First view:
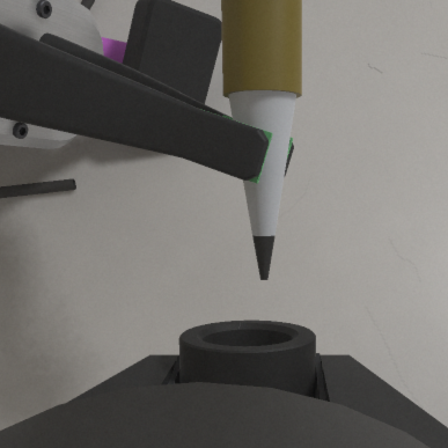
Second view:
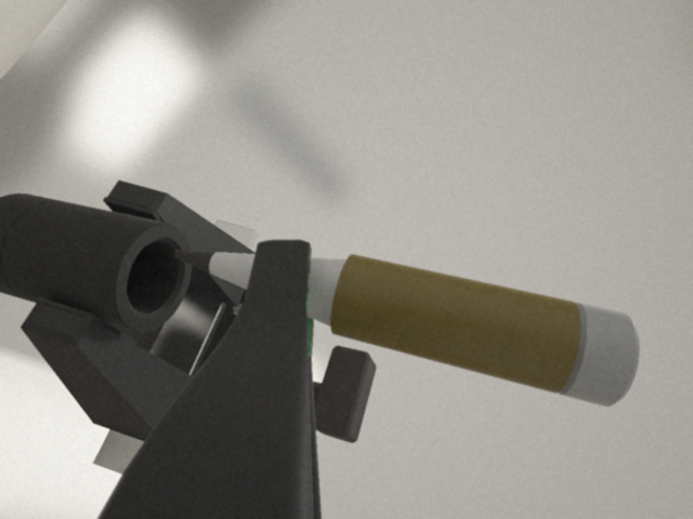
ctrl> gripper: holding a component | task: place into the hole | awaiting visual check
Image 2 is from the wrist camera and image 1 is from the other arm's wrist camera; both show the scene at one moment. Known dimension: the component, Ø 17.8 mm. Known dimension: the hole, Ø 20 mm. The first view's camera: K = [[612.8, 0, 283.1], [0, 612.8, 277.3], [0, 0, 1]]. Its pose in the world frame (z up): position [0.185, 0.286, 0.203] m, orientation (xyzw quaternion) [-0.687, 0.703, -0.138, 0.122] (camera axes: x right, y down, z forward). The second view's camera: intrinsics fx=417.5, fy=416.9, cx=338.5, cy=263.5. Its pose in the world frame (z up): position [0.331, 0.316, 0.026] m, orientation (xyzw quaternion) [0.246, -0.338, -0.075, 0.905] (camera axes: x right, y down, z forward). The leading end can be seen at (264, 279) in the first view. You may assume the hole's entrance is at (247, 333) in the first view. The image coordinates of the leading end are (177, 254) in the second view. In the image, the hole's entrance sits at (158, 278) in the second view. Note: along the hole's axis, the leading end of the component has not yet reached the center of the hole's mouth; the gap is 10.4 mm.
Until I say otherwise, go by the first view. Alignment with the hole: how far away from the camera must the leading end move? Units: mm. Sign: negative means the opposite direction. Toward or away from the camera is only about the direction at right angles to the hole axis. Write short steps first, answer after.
The first view: leading end at (264, 279), hole at (247, 333)
The second view: leading end at (177, 254), hole at (158, 278)
Let g be the gap along the axis, d the offset away from the first view's camera, and s the offset to the right in the first view
s ≈ 3.8 mm
In the first view it looks 12.7 mm out along the axis: 0.97 g + 0.23 d = 12.7
In the second view it looks 2.4 mm out along the axis: 0.8 g - 0.57 d + 0.16 s = 2.4
Solving: g = 10.4 mm, d = 11.4 mm
Answer: -11.4
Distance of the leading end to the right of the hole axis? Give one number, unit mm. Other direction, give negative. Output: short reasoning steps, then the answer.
Leading end at (264, 279), hole at (247, 333)
Gap along the axis ≈ 10.4 mm
Pushed straight in, it lands at (264, 322)
Its miss has a component of 16.5 px to the right
Scale that way ≈ 4.37 px/mm
Offset = 16.5 / 4.37 = 3.8 mm
Answer: +3.8
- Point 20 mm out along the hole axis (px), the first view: (247, 243)
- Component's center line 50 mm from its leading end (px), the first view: (262, 59)
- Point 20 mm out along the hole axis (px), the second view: (224, 294)
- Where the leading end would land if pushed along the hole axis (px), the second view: (141, 245)
